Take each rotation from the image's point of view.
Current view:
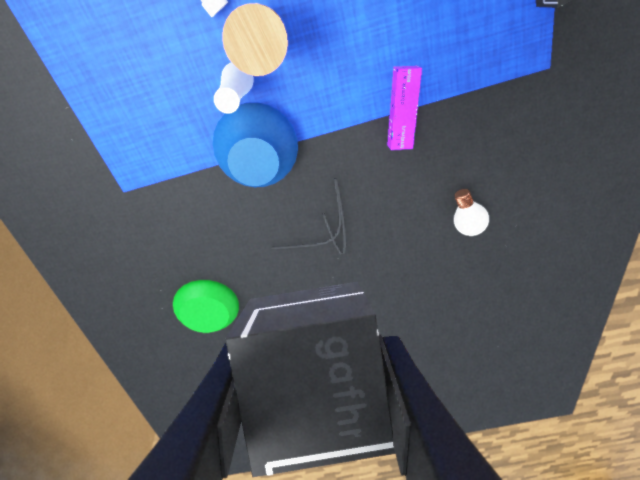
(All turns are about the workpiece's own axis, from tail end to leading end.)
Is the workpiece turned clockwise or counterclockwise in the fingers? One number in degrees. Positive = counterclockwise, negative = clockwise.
+9

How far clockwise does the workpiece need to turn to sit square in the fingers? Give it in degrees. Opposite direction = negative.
+9
